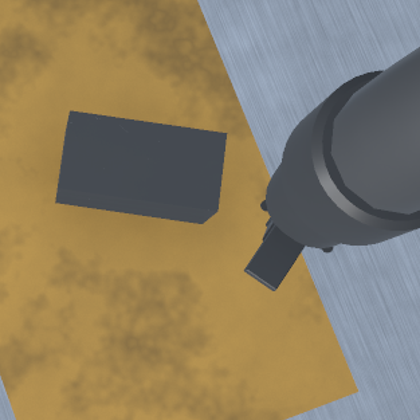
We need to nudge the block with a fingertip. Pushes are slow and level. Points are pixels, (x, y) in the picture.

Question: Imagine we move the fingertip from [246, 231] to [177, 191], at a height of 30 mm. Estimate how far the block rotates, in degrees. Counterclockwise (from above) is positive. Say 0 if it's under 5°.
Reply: 0
